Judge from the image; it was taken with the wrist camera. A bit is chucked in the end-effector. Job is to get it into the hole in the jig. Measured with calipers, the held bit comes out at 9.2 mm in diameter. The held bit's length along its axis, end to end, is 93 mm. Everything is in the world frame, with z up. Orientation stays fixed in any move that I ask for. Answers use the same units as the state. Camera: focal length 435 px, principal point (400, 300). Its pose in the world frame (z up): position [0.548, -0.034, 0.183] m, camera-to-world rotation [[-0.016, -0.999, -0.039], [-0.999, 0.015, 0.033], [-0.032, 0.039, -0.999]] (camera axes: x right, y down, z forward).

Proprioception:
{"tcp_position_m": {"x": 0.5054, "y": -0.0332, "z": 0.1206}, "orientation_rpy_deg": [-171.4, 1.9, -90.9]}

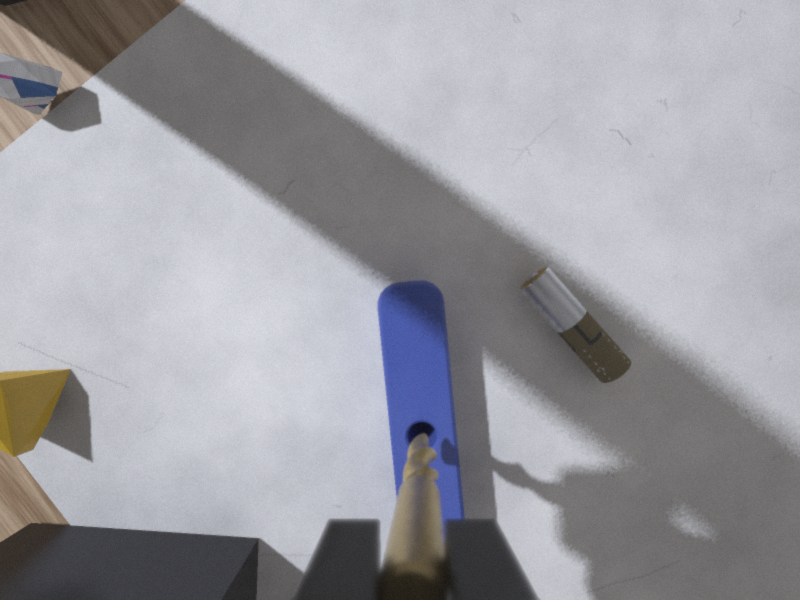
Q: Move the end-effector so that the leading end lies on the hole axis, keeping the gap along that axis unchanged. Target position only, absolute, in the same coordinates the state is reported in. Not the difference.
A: {"x": 0.5042, "y": -0.0332, "z": 0.1206}

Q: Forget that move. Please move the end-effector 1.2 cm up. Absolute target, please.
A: {"x": 0.5054, "y": -0.0332, "z": 0.1326}
